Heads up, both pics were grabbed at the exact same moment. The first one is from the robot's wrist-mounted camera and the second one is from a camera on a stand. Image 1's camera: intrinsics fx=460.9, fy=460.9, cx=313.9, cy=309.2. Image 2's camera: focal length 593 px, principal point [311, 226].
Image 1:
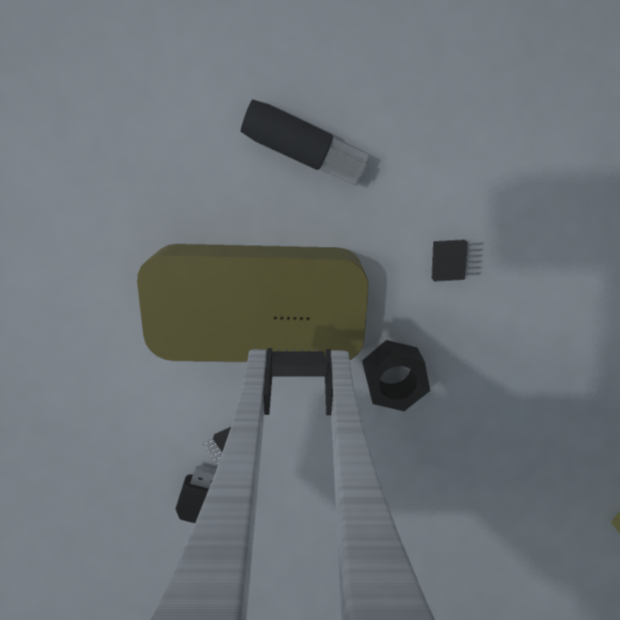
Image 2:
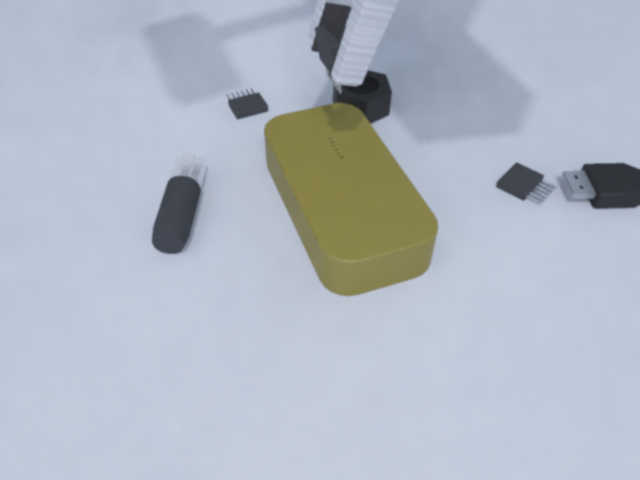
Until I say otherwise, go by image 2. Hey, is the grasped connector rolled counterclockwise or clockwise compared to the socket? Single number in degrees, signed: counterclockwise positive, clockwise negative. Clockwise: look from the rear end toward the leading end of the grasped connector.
0
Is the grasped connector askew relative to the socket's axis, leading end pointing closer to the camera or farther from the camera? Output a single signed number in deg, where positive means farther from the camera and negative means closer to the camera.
1
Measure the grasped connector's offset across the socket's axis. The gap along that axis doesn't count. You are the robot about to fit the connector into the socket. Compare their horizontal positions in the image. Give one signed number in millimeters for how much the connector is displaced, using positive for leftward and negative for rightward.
+1.2 mm
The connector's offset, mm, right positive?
-1.2 mm
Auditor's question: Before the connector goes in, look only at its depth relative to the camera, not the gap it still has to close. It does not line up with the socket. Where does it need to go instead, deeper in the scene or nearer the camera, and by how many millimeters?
Nearer the camera, 2.3 mm
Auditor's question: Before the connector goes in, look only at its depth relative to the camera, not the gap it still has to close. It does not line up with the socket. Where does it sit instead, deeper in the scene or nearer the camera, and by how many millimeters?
Deeper in the scene, 2.3 mm
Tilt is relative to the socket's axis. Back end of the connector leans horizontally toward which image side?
Left
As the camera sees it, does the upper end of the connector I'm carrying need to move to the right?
Yes
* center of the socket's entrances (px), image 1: [291, 318]
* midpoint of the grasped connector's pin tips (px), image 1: [297, 350]
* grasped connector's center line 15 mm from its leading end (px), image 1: [299, 365]
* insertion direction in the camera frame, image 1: [-0.02, -0.36, 0.93]
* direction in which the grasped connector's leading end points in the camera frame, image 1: [-0.06, -0.23, 0.97]
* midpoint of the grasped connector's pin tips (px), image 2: [334, 83]
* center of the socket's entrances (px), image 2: [335, 147]
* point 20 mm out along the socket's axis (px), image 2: [336, 105]
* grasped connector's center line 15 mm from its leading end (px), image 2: [328, 47]
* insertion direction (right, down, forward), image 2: [0.01, 0.69, 0.72]
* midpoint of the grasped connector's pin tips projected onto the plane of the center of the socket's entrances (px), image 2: [332, 143]
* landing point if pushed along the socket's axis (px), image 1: [298, 318]
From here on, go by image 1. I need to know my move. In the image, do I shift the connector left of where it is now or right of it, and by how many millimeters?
Left of it, 2.6 mm
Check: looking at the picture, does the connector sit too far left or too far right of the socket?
Too far right
